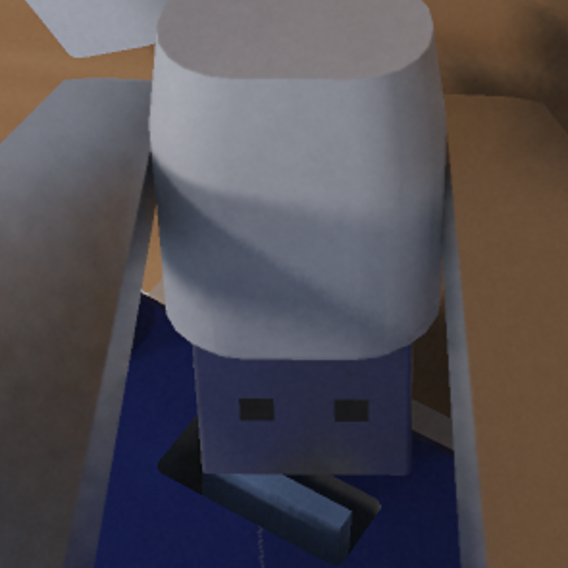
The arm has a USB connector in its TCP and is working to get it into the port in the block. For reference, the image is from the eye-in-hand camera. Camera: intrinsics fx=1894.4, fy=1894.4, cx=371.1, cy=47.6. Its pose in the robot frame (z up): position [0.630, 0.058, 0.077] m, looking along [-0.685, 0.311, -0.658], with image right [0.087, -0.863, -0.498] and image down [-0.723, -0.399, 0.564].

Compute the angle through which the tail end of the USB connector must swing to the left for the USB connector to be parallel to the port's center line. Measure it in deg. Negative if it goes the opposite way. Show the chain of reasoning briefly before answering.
Leading end at [307, 447]
30 mm back along its center line: [295, 37]
If it were straight, that would be at [328, 73]
The difference has a component of 34.1 px to the left
At about 20.73 px/mm, that's 34.1 / 20.73 = 1.6 mm
Its tail end leans asin(1.6 / 30) = 3° that way, so its leading end points to the right
=> -3
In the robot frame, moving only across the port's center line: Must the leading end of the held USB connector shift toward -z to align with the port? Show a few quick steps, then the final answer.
Move to the right ≈ -2.2 mm, along [0.03, -0.87, -0.50]
Move further from the camera ≈ -1.6 mm, along [-0.02, 0.50, -0.87]
z: -2.2 × -0.5 + -1.6 × -0.87 = 2.5 mm
=> No
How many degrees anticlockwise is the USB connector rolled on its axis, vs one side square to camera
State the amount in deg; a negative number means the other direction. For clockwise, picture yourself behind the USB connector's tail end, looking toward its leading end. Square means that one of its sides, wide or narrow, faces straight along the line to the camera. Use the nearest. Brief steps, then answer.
Across its leading end, its midline runs from [205, 446] to [410, 447]
Square to the camera, that would run from [204, 451] to [410, 443]
So it's rolled about 3° clockwise
=> -3
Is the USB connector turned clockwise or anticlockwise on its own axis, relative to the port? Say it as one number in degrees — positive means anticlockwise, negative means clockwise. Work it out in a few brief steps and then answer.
Across its leading end, its midline runs from [205, 446] to [410, 447]
Matched to the port, that would run from [221, 408] to [397, 487]
So it's rolled about 29° anticlockwise
=> 29
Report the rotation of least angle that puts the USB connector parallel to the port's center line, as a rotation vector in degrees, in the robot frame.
[0, -3, -5]
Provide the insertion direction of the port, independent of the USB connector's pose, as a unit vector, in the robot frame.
[-1.00, -0.04, 0.00]
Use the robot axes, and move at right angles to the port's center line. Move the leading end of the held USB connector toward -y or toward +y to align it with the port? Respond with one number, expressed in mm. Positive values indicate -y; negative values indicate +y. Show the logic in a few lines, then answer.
Move to the right ≈ -2.2 mm, along [0.03, -0.87, -0.50]
Move further from the camera ≈ -1.6 mm, along [-0.02, 0.50, -0.87]
y: -2.2 × -0.87 + -1.6 × 0.5 = 1.1 mm
=> -1.1
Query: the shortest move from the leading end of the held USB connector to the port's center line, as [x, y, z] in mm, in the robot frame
[0.0, 1.1, 2.5]
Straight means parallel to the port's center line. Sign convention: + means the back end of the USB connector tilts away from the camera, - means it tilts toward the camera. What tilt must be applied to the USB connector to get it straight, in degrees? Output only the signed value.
-5
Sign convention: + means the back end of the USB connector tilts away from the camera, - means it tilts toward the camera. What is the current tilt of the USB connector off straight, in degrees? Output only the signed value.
+5
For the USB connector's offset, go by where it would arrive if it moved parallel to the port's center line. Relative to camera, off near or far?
Far
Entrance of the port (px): [268, 485]
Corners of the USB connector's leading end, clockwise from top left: [207, 417], [410, 418], [410, 478], [201, 476]
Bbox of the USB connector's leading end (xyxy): [201, 417, 410, 478]
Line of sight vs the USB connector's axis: 41°
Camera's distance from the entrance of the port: 11.4 cm
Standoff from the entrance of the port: 1.7 mm
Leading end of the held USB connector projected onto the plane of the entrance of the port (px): [306, 463]
